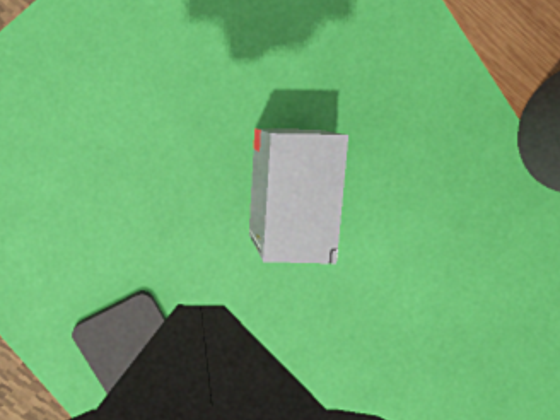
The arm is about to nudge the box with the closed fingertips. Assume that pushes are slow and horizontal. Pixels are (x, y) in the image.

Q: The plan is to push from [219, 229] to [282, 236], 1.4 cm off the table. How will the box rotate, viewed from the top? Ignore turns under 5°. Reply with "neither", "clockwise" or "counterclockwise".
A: counterclockwise
